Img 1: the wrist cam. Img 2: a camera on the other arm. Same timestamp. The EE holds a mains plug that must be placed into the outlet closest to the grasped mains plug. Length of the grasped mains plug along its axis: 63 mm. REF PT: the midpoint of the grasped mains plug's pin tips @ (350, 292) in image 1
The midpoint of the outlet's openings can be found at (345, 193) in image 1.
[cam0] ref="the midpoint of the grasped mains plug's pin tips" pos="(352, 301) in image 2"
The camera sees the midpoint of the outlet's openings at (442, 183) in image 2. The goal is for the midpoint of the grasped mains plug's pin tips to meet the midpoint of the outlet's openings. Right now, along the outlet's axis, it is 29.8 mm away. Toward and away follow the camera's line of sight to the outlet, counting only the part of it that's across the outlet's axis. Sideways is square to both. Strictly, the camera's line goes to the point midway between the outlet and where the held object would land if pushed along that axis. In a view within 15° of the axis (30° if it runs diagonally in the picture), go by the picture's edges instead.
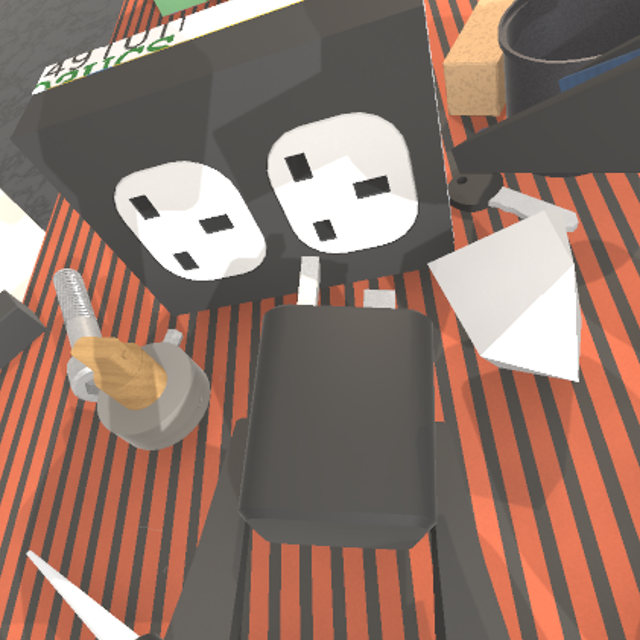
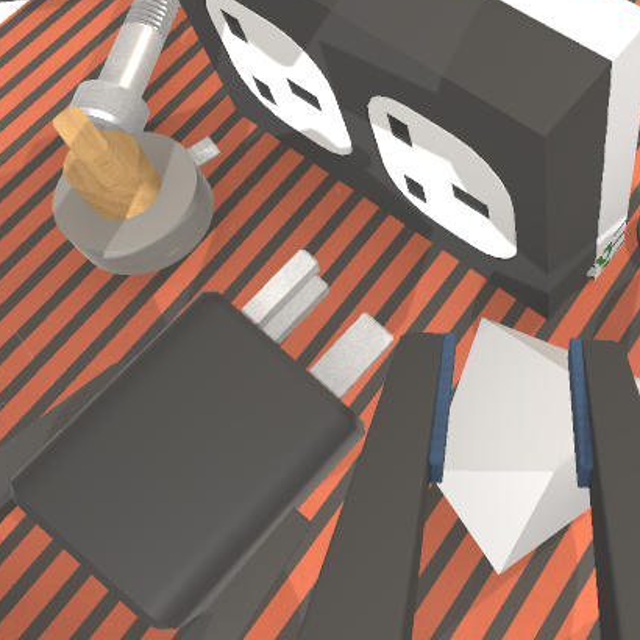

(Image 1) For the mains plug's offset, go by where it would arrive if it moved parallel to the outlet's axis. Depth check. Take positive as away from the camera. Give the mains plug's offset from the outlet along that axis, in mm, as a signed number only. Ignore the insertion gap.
+6.4

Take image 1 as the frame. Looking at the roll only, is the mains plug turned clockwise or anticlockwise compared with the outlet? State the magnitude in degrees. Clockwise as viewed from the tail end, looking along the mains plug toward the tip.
16° clockwise

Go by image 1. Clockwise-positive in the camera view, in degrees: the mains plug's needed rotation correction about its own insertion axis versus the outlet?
-16°

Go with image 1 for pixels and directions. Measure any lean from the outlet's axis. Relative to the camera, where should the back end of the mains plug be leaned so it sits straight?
Toward the camera

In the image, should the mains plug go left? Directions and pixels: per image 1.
Yes

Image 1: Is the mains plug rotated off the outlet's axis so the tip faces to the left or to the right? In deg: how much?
2° right

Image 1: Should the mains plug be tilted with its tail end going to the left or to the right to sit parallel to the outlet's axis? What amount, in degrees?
2° right
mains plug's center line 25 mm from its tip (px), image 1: (345, 378)
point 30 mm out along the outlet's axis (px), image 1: (343, 275)
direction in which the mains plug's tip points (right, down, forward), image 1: [0.05, -0.92, 0.38]
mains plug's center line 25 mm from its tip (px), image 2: (263, 395)
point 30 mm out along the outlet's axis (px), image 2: (345, 288)
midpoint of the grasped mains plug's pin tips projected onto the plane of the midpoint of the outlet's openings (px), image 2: (446, 200)
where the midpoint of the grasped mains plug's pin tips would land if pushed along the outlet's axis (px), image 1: (351, 212)
